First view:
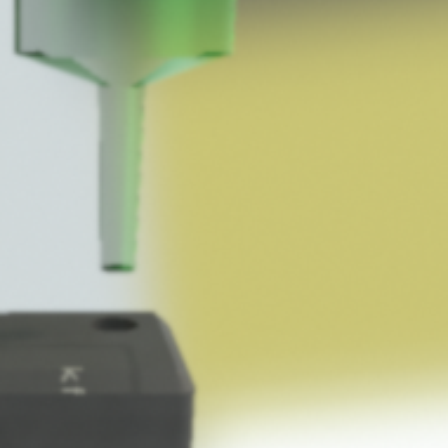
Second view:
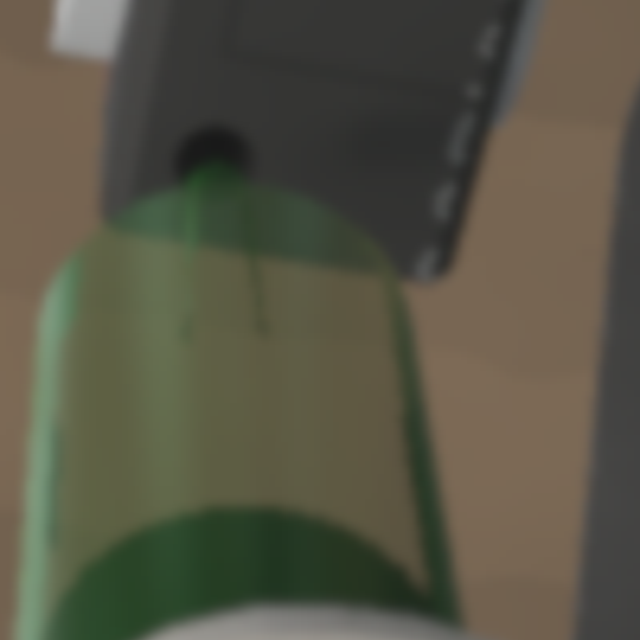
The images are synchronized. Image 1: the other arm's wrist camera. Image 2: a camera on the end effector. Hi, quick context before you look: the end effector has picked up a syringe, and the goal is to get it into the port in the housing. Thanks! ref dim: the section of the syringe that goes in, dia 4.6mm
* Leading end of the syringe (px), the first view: (117, 268)
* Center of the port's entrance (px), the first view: (113, 324)
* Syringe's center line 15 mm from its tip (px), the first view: (120, 121)
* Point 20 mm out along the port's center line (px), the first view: (117, 134)
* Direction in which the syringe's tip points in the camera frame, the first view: [0.00, 0.95, 0.33]
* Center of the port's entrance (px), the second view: (214, 164)
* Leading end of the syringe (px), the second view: (217, 191)
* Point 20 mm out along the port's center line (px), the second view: (221, 308)
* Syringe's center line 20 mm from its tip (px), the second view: (225, 344)
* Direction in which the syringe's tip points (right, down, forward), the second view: [0.01, -0.53, 0.85]
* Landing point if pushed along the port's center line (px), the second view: (215, 148)
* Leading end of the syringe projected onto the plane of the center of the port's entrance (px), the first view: (116, 327)
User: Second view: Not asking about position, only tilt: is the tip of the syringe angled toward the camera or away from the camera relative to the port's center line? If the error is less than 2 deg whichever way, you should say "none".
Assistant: none
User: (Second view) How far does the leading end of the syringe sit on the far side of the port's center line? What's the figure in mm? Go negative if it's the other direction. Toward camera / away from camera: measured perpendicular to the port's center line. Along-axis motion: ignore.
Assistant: -1.1
